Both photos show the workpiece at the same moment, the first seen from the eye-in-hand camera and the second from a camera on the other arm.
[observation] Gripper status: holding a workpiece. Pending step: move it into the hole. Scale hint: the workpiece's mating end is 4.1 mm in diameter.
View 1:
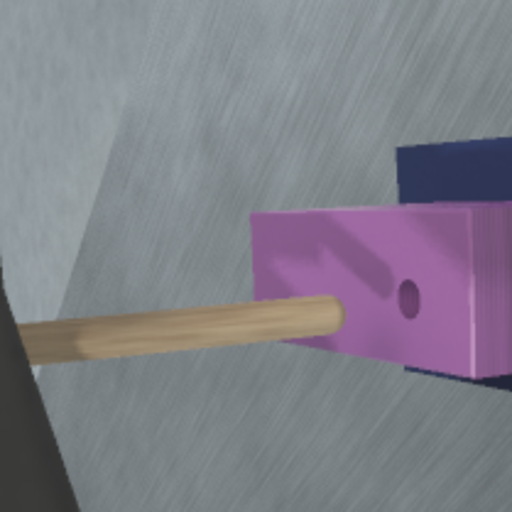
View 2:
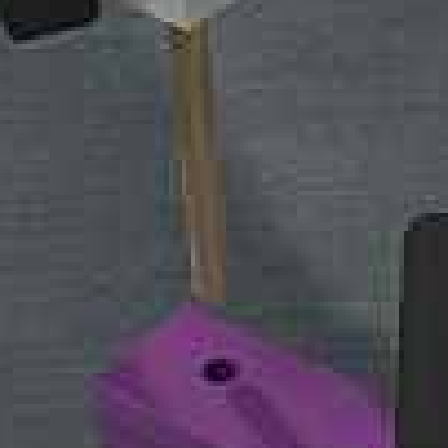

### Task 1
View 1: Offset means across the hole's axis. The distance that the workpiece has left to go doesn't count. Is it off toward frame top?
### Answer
No
